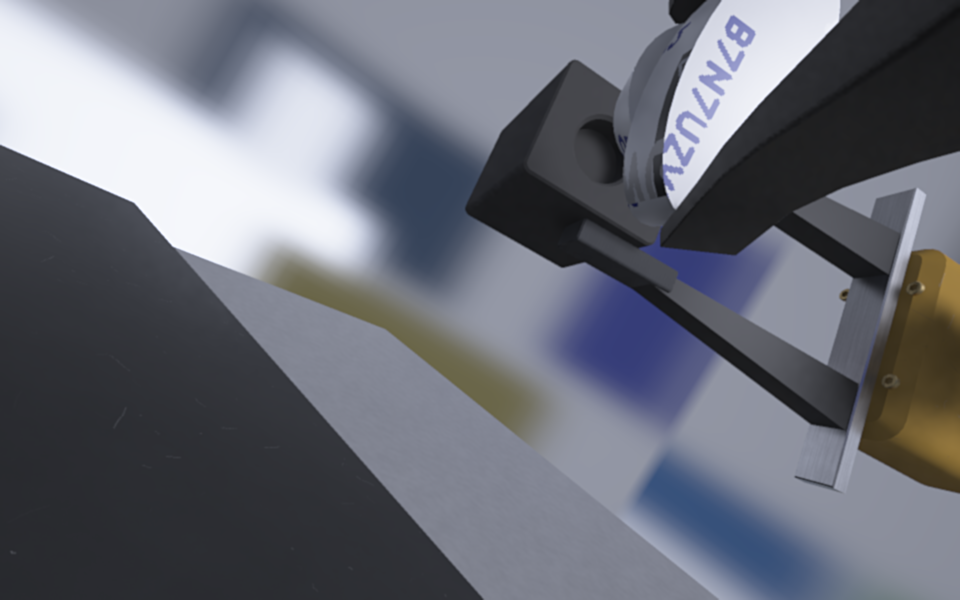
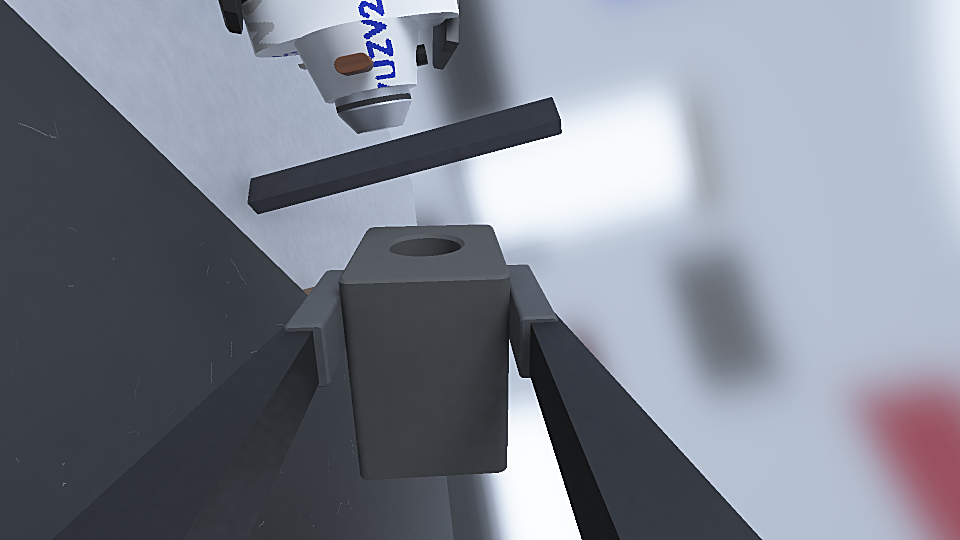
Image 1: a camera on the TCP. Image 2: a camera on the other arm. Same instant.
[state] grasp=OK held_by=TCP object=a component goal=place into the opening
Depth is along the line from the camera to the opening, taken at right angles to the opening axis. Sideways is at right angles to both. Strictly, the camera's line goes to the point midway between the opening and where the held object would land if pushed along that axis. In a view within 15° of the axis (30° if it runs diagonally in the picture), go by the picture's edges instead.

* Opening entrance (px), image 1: (605, 150)
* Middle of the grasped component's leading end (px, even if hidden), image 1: (643, 133)
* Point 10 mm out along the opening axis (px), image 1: (626, 137)
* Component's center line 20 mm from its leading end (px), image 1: (697, 107)
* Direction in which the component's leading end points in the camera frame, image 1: [-0.20, -0.07, 0.98]
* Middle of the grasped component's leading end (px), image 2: (380, 129)
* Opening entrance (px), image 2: (425, 244)
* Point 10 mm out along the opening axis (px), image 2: (423, 206)
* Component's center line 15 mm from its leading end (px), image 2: (364, 65)
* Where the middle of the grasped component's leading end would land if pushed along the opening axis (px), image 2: (388, 240)
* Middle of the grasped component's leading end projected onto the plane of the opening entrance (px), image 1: (578, 171)
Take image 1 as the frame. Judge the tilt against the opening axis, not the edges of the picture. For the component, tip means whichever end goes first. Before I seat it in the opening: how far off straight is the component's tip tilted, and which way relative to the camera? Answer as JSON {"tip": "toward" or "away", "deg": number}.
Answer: {"tip": "away", "deg": 10.7}
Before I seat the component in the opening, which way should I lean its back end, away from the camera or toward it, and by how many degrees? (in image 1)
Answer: Away from the camera, by 10.7 degrees.
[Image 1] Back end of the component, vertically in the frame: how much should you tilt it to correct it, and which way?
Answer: 2.6°, up
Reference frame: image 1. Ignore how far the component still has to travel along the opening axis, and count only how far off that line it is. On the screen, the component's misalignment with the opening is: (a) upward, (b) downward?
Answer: (b) downward
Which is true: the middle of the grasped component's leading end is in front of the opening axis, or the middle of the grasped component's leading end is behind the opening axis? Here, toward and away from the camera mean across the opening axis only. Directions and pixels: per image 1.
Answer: In front
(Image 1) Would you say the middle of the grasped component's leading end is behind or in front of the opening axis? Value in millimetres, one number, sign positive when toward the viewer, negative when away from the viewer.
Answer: 10.9
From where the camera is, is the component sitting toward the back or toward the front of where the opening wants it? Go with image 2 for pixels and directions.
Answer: back
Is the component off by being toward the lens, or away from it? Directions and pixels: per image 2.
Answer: Away from the lens, 5.6 mm.
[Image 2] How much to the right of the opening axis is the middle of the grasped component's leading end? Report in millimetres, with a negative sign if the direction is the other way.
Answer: -9.4
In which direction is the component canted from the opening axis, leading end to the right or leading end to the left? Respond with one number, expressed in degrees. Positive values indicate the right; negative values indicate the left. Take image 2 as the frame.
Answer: 10.1
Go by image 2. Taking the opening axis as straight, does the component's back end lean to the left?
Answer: Yes
